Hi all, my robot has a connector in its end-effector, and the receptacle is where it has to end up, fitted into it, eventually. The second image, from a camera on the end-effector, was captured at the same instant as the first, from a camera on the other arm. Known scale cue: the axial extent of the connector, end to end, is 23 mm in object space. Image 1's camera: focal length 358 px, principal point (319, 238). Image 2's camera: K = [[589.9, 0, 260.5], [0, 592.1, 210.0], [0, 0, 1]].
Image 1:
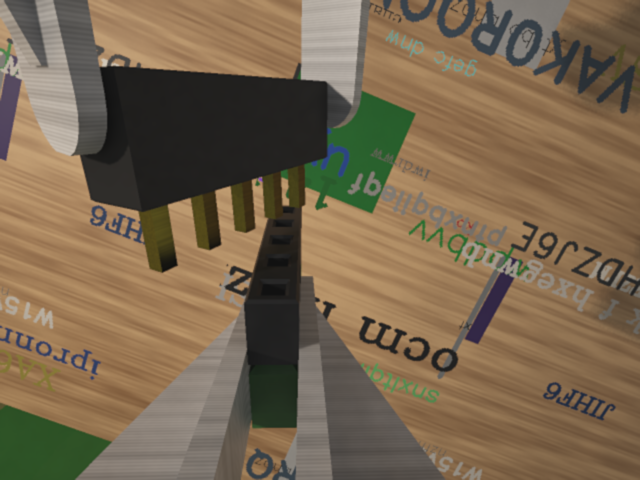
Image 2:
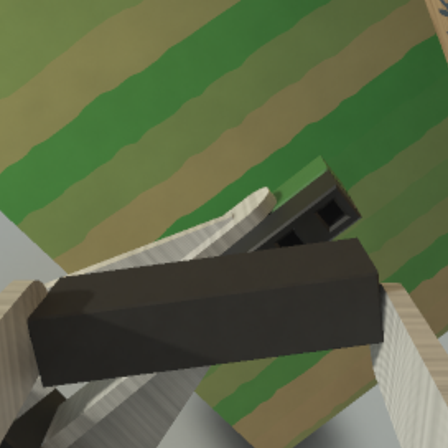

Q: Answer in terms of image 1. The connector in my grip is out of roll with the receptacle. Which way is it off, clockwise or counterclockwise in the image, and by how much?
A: Clockwise, by 31°.
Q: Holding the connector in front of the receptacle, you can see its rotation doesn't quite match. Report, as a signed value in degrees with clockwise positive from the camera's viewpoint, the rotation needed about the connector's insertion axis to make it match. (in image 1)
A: -31 degrees
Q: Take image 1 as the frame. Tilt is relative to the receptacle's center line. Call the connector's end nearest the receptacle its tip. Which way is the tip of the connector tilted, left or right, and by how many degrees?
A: Right, 2 degrees
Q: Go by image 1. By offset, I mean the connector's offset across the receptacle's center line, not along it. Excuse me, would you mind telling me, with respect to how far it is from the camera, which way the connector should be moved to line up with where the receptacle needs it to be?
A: Farther from the camera
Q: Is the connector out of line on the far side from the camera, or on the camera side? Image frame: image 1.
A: On the camera side, 1.7 mm.
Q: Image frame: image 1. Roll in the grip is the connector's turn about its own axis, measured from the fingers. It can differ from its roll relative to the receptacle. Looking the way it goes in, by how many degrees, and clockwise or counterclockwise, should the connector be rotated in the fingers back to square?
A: It should be rotated 9° clockwise back to square.
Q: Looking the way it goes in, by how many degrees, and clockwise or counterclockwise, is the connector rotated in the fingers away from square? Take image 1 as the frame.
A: It's rotated 9° counterclockwise away from square.
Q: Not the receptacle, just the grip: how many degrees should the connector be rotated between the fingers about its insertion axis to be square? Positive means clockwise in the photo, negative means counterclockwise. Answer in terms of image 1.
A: 9°
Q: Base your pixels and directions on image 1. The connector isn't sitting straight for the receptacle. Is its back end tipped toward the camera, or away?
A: Away
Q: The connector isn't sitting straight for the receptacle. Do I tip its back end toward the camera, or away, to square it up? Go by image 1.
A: Toward
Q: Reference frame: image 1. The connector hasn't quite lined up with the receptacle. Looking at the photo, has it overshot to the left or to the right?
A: It has overshot to the left.
